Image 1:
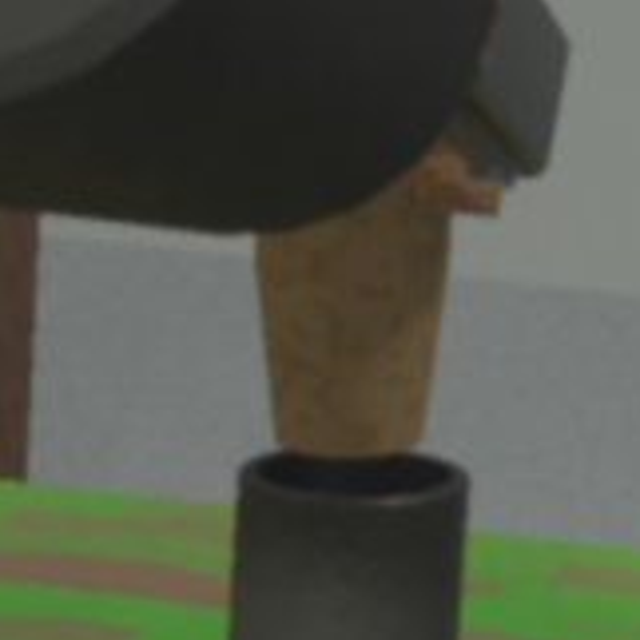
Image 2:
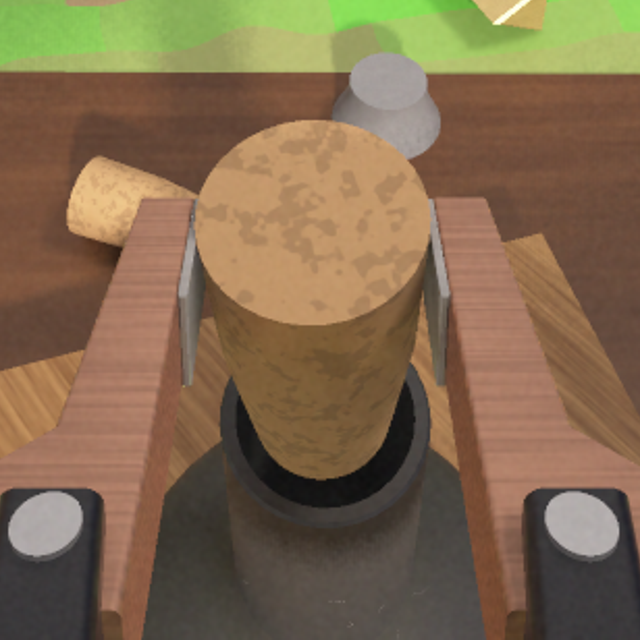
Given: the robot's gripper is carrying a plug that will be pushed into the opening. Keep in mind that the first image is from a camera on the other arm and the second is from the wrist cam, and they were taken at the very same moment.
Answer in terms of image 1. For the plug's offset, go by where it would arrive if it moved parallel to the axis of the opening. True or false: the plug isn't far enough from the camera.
True

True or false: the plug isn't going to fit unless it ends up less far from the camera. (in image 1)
False

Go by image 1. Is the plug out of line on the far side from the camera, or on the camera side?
On the camera side, 1.0 mm.

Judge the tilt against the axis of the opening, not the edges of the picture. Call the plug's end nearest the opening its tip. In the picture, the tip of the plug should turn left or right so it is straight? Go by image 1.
left

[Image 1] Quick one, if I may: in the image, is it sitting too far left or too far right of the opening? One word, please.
left

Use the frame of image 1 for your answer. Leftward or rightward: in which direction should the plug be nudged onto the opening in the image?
Rightward
